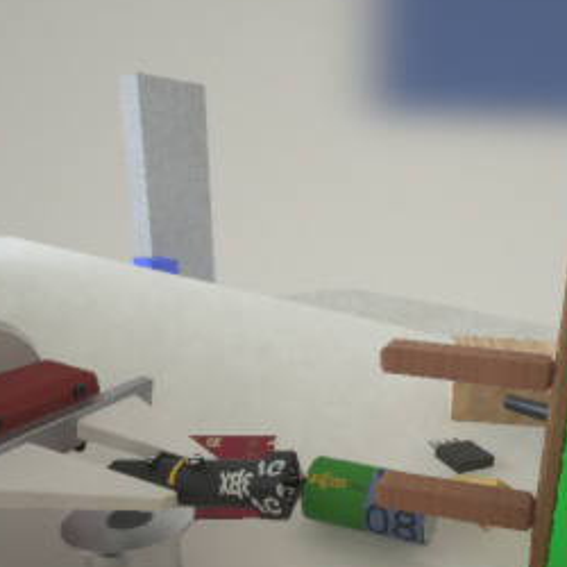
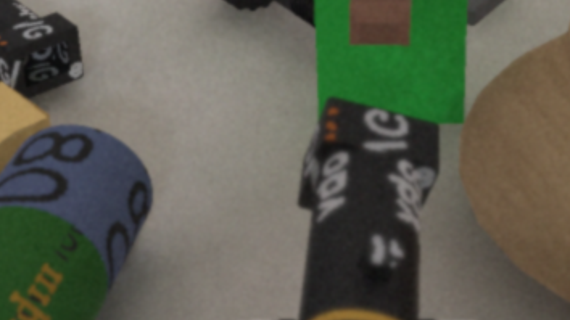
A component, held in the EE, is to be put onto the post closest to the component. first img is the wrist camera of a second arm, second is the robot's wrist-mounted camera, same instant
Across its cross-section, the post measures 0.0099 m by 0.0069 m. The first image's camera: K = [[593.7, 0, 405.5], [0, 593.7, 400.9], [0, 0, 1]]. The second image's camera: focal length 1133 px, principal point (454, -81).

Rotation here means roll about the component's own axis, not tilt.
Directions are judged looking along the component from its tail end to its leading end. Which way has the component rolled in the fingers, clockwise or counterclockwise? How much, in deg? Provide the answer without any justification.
18° clockwise

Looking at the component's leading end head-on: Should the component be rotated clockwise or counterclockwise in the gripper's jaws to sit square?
Clockwise
